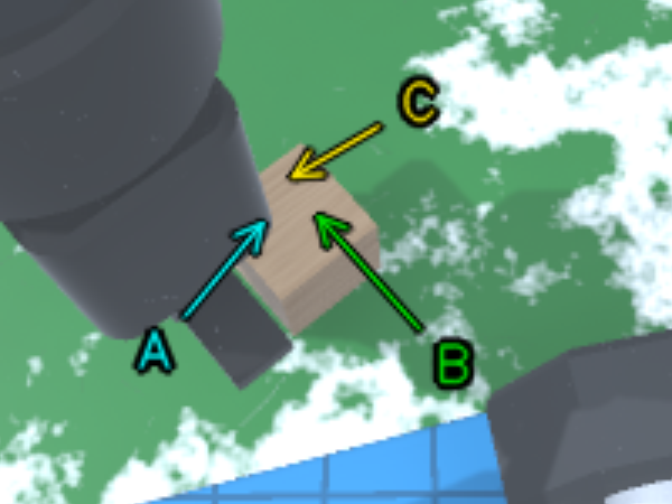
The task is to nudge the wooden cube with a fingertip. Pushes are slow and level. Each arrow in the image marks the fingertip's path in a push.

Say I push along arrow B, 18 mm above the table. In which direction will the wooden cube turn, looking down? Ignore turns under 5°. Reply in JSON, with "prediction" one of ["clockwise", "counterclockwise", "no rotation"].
{"prediction": "counterclockwise"}
